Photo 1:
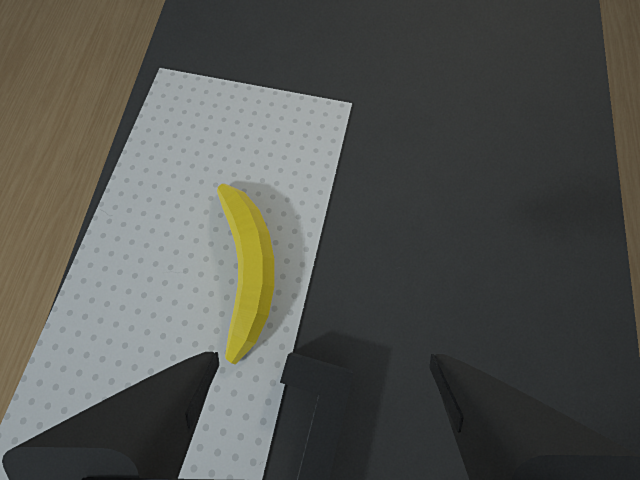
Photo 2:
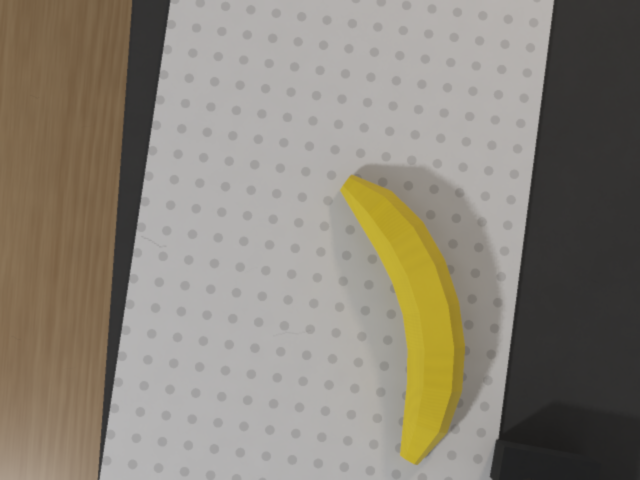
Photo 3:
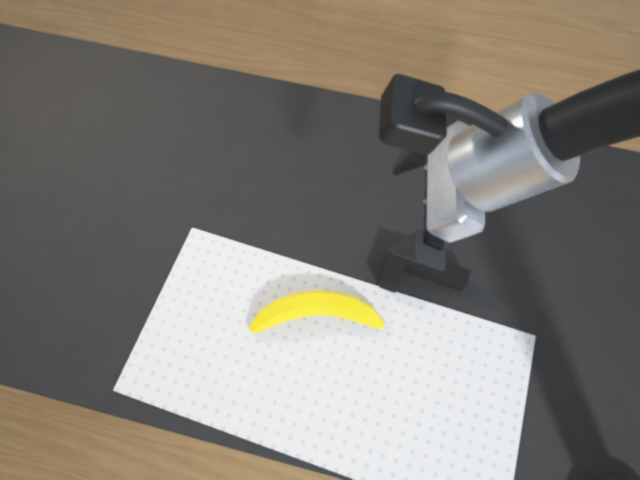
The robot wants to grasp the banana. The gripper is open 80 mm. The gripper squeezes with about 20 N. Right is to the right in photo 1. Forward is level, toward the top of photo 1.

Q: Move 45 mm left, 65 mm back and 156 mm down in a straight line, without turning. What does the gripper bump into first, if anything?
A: The L-shaped part
